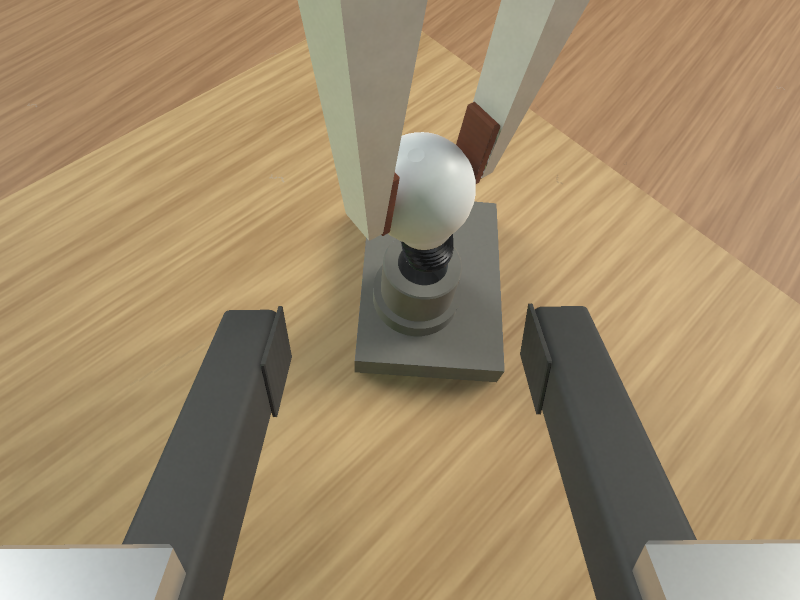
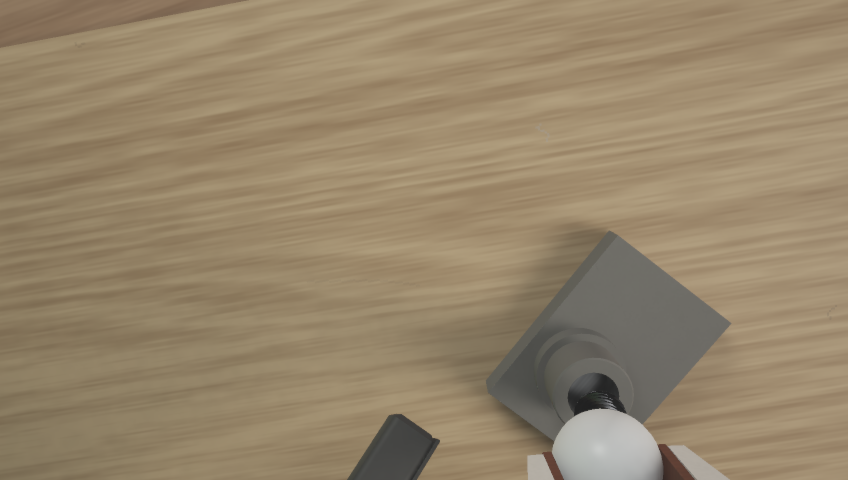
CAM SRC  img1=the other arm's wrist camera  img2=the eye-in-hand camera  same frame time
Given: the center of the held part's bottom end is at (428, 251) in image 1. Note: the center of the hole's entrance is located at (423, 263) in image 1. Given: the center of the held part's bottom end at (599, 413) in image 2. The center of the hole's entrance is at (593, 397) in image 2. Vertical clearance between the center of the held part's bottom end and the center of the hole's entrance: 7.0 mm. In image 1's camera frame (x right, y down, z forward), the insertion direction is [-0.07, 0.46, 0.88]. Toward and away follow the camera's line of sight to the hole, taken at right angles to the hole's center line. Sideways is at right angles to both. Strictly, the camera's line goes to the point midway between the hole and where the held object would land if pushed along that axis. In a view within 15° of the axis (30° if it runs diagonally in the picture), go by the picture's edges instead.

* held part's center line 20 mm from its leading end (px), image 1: (422, 204)
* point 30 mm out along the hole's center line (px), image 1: (440, 184)
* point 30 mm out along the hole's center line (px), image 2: (630, 459)
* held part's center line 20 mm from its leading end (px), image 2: (604, 452)
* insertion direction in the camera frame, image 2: [0.03, -0.16, 0.99]
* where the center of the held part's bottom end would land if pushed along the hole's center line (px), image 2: (592, 401)
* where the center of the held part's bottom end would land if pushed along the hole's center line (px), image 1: (425, 266)
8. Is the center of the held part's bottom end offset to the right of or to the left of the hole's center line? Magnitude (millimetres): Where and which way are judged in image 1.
1 mm right
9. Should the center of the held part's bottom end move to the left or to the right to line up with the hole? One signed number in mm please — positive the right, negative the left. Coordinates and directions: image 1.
-1
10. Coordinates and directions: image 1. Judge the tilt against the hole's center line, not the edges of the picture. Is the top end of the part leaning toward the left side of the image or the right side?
Left side
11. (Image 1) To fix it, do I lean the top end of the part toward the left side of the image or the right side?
Right side
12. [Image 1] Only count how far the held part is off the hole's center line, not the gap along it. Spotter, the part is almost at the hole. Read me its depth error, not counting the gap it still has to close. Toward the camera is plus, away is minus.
+1 mm
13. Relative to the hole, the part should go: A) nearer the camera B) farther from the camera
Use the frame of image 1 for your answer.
B
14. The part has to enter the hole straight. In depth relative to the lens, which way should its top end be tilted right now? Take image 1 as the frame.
Away from the lens
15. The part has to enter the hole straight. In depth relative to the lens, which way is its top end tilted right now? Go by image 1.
Toward the lens
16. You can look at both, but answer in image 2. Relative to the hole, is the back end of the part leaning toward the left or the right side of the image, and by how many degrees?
Toward the left side, 9 degrees
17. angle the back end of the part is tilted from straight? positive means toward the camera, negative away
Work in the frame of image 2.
+8°
